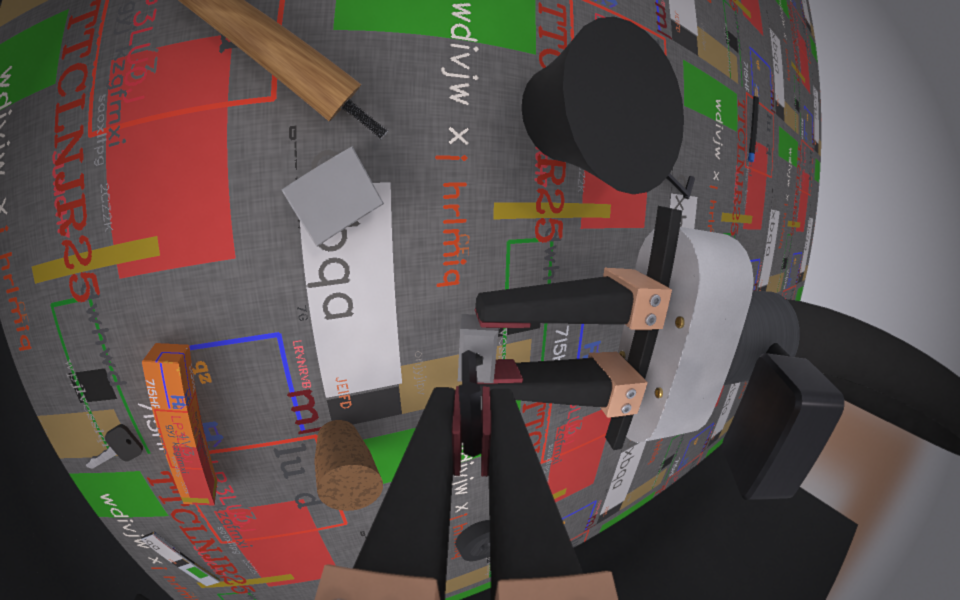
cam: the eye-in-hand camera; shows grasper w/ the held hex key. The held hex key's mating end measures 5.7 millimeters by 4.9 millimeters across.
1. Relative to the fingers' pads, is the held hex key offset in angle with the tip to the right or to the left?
left

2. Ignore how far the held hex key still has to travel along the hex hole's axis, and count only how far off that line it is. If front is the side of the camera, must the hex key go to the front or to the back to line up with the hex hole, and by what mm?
To the back, 2.1 mm.

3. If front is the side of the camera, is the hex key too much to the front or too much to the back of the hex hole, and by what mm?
Too much to the front, 2.1 mm.

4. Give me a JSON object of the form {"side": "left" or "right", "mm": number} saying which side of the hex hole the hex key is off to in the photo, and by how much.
{"side": "left", "mm": 2.8}

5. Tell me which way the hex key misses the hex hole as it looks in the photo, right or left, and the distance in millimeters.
Left, 2.8 millimeters

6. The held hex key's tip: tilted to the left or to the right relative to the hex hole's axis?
left

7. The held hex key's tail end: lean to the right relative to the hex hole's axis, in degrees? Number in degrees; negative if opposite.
2.0

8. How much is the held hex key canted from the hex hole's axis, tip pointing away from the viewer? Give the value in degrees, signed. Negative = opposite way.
0.5

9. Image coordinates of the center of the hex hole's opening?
x=476, y=360

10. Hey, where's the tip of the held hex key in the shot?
x=468, y=356

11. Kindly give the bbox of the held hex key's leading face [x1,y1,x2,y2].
[461, 349, 475, 362]

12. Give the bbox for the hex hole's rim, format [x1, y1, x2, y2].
[468, 353, 483, 366]

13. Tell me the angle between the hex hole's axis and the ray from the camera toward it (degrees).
28.9

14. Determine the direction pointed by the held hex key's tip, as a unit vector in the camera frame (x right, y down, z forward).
[-0.05, -0.32, 0.94]

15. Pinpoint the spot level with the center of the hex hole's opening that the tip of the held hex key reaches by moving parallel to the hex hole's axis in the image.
x=468, y=355

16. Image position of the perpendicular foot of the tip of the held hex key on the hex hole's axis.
x=476, y=361
